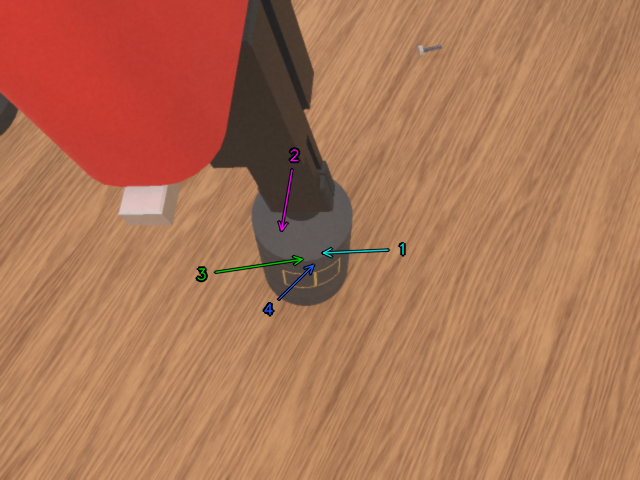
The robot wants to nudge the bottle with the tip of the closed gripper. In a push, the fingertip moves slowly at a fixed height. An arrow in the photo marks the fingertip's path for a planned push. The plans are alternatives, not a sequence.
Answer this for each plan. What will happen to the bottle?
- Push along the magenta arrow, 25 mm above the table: It slides along, and stays upright.
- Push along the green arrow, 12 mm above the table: It slides along, and stays upright.
